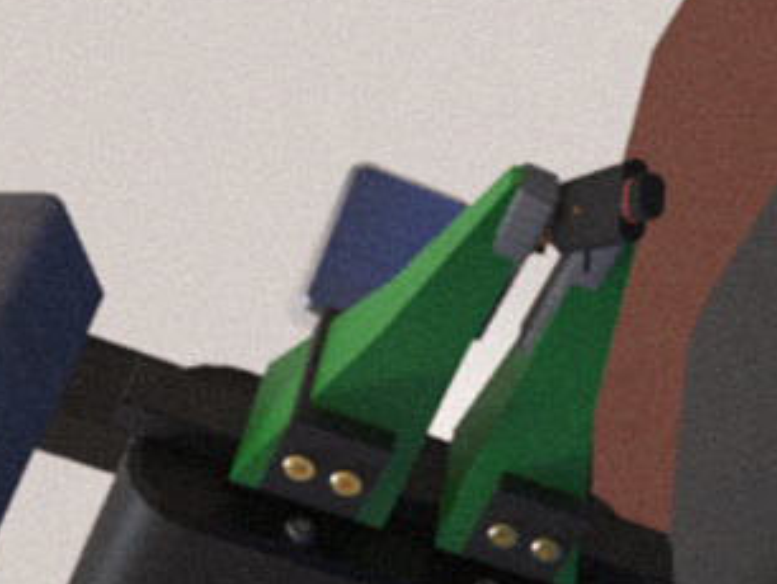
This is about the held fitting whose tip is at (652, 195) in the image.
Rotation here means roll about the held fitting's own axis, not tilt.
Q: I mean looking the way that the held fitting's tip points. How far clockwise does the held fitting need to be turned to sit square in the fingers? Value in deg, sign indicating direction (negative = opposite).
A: -17.2
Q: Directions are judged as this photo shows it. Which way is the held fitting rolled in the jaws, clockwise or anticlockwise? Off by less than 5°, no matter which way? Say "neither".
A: Anticlockwise
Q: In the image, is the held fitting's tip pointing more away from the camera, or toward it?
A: Toward
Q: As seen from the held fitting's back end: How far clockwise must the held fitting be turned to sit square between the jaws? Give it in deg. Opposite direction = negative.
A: -17.2
